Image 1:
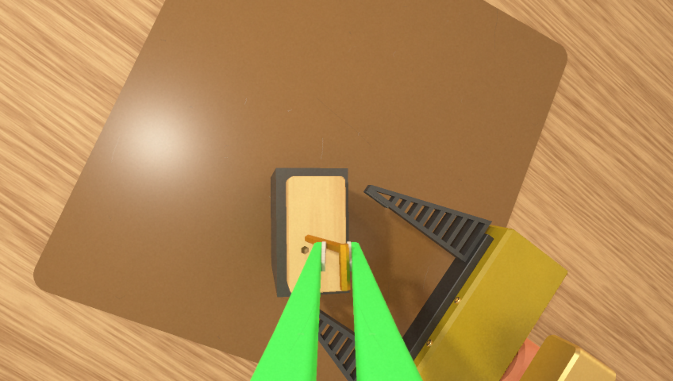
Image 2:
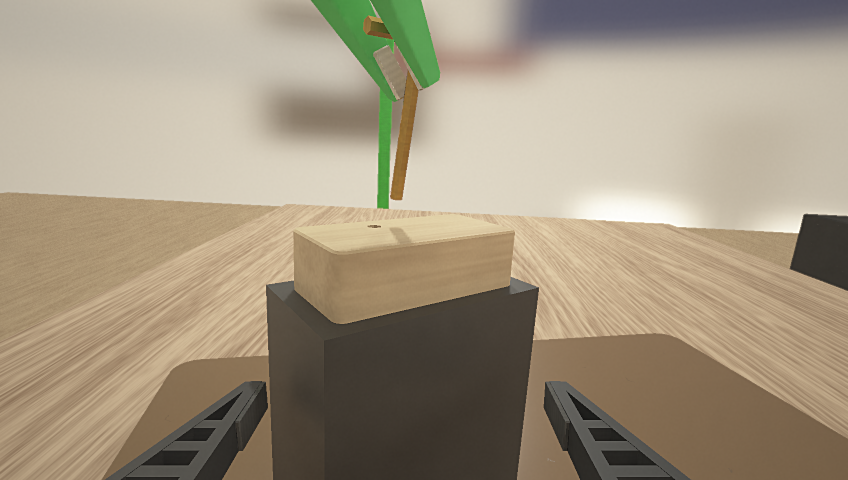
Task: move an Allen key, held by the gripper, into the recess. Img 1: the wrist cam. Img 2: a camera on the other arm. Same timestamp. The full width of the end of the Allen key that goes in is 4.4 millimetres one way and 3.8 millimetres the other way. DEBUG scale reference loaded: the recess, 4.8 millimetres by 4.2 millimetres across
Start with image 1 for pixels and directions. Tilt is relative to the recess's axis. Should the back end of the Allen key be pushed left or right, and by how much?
Left, 11°
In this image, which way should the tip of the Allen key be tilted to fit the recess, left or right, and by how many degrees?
Right, 11 degrees
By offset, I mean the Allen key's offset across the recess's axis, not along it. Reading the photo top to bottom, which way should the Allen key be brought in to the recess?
Toward the bottom
